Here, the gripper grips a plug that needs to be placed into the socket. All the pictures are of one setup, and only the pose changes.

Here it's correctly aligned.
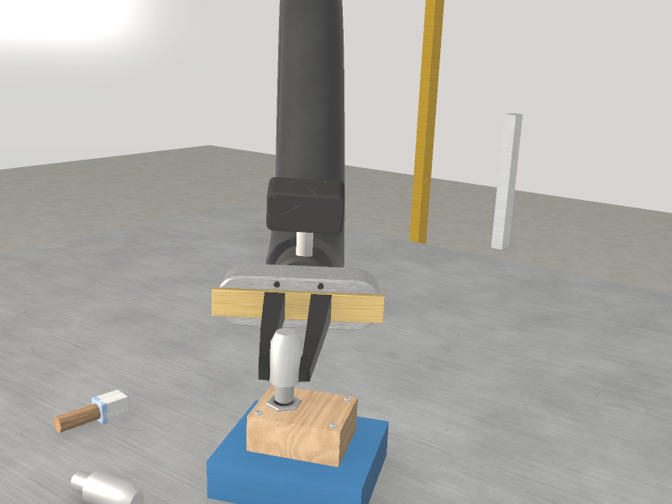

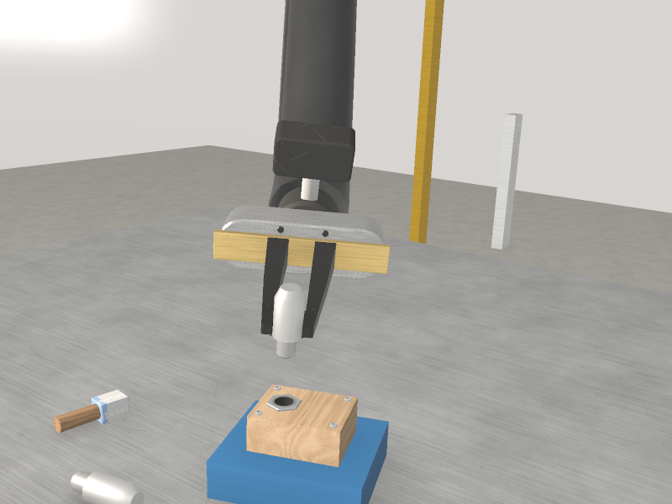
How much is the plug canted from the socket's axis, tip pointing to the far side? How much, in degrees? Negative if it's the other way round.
+7
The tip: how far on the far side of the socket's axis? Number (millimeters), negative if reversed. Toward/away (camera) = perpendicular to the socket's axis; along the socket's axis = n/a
+3.7
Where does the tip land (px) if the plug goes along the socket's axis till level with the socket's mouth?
(284, 398)
